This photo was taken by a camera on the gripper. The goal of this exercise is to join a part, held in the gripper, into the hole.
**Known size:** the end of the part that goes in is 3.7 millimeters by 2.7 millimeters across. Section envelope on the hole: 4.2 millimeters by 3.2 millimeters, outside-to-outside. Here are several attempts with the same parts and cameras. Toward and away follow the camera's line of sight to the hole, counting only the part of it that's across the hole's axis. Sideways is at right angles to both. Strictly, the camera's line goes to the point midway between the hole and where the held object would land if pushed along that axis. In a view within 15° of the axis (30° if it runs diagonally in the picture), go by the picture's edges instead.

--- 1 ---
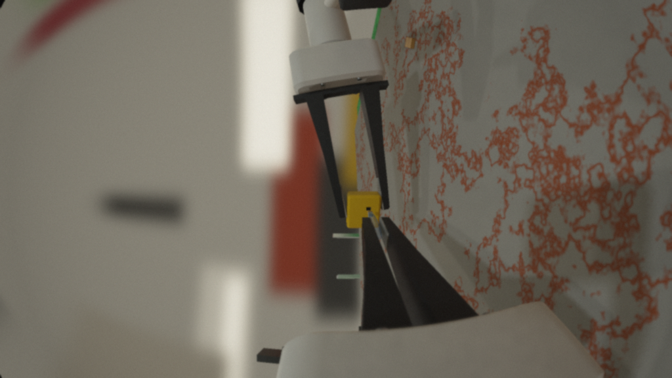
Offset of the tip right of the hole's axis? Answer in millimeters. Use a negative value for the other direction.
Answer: 0.0
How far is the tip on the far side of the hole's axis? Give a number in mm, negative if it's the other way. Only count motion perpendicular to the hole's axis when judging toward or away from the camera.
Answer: 0.0
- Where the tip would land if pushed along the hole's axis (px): (368,208)
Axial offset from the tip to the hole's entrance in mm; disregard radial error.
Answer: Can't tell exactly at this size: roughly 0 to 14 mm. A closer look would help.

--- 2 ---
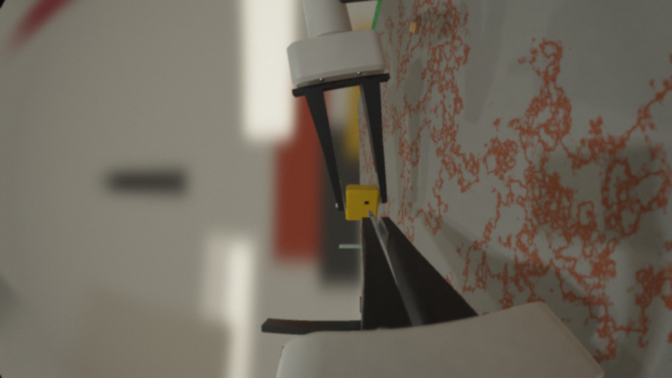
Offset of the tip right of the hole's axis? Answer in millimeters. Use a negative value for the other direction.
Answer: 0.9
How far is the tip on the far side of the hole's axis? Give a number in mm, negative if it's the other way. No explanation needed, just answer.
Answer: 0.5
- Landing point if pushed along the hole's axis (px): (367,203)
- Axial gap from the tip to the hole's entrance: 18.2 mm

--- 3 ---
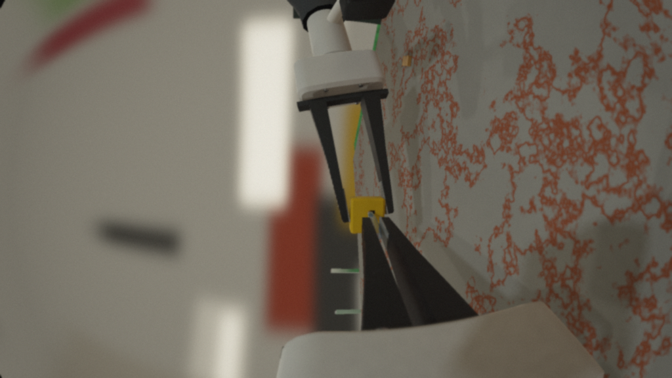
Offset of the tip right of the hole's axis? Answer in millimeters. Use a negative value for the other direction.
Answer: -2.7
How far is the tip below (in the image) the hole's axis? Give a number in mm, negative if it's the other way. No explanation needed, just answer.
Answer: -0.3
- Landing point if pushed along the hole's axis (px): (369,211)
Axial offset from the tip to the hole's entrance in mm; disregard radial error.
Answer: Can't tell exactly from nearly end-on: roughly 0 to 7 mm. A side view would settle it.

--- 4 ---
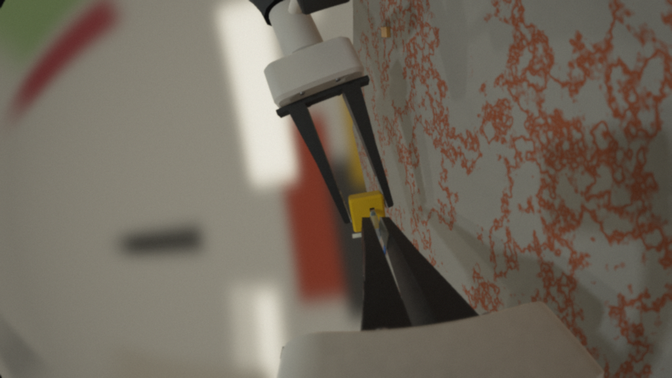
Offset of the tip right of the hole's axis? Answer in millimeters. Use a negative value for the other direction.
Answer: 0.0
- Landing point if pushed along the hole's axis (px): (372,209)
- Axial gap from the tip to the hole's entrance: 2.5 mm

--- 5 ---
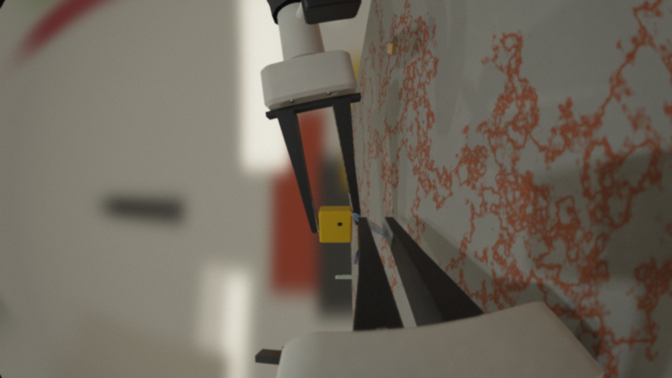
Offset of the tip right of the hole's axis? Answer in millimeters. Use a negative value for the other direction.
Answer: 12.0
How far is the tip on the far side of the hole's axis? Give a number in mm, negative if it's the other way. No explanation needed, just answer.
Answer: -13.1
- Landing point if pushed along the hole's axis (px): (351,210)
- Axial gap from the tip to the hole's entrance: 9.4 mm

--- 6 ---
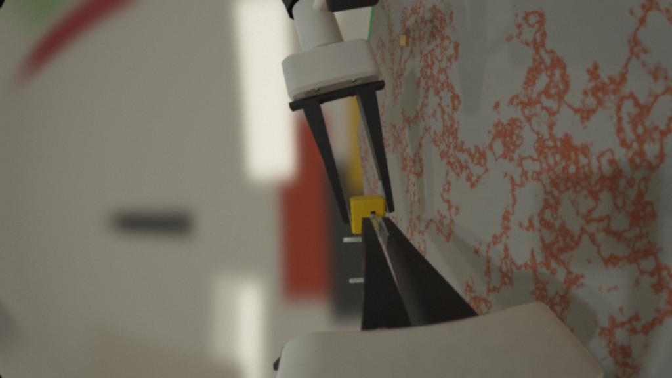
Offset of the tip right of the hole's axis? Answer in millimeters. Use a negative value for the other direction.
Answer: -1.3
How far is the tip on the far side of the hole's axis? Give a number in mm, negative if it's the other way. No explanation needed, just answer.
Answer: 0.4
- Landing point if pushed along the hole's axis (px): (371,213)
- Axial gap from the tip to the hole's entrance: 2.3 mm

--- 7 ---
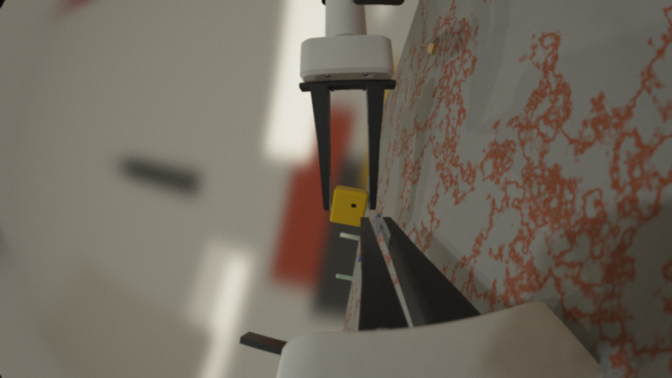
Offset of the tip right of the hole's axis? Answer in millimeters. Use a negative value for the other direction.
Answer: 23.1
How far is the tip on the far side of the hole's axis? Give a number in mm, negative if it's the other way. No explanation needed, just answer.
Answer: 5.5
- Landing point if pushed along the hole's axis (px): (379,211)
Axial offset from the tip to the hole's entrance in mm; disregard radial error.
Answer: Can't tell exactly at this size: roughly 0 to 9 mm. A closer look would help.

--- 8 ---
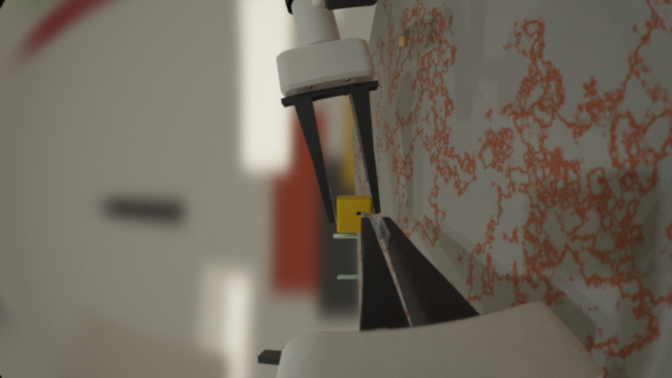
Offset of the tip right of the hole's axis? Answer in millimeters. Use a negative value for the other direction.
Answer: 4.3
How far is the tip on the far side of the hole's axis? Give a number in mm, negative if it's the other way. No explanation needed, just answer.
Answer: -0.7
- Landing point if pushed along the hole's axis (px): (363,211)
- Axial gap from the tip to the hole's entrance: 3.3 mm
